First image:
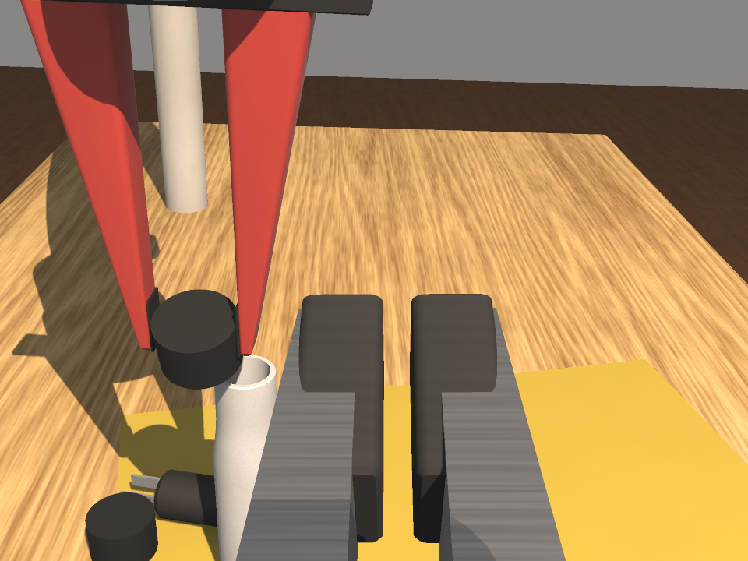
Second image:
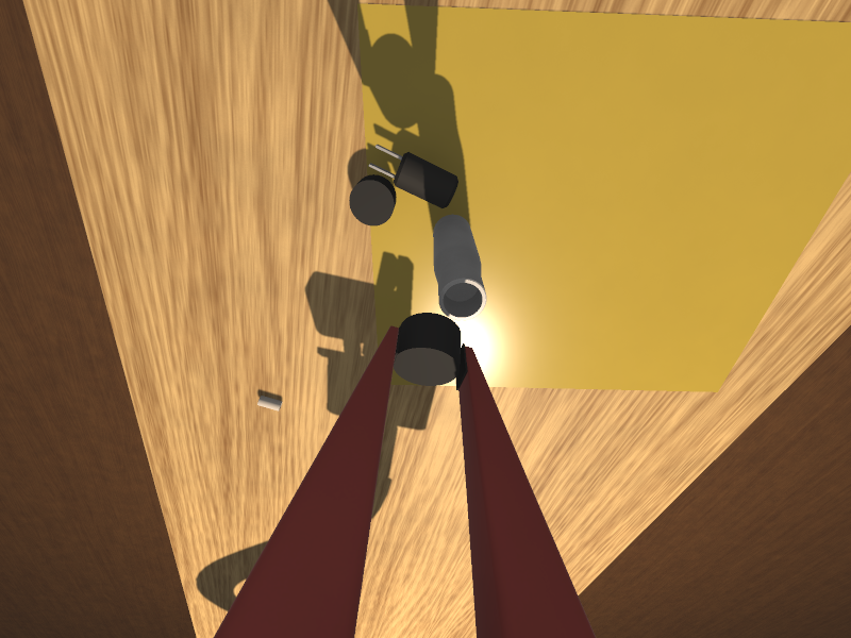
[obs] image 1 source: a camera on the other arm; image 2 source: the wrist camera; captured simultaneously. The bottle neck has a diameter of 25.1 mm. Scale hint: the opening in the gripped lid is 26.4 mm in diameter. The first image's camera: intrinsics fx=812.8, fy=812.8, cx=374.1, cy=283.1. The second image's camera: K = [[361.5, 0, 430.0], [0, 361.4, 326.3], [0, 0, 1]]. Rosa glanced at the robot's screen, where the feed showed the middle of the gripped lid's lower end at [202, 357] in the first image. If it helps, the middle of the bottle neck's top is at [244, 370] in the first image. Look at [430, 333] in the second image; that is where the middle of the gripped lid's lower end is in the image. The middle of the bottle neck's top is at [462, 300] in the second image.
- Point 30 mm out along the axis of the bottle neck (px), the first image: [242, 305]
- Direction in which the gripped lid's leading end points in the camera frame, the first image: [-0.02, 0.70, 0.71]
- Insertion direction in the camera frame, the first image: [-0.04, 0.89, 0.46]
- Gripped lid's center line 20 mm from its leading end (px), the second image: [426, 366]
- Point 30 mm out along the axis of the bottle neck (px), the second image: [467, 331]
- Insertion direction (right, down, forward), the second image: [0.00, -0.53, 0.85]
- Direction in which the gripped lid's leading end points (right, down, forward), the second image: [0.10, -0.76, 0.65]
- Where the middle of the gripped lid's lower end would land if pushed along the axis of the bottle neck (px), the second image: [430, 317]
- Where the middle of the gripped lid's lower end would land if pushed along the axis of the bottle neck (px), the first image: [204, 390]

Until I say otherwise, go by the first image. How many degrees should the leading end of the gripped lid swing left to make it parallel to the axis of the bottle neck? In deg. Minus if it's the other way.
4

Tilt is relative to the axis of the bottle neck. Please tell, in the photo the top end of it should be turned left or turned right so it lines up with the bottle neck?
right

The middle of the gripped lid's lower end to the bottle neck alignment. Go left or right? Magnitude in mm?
Right, 16.1 mm

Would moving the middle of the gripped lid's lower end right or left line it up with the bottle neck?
Right

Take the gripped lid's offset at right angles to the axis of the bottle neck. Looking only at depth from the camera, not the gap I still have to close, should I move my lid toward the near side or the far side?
Toward the far side.

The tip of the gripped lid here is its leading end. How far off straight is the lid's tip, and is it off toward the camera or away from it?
18°, away from the camera

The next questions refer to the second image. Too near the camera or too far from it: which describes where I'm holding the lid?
Too far from it.

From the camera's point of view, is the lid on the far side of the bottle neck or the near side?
The far side

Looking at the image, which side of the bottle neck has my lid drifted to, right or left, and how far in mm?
Left, 17.8 mm
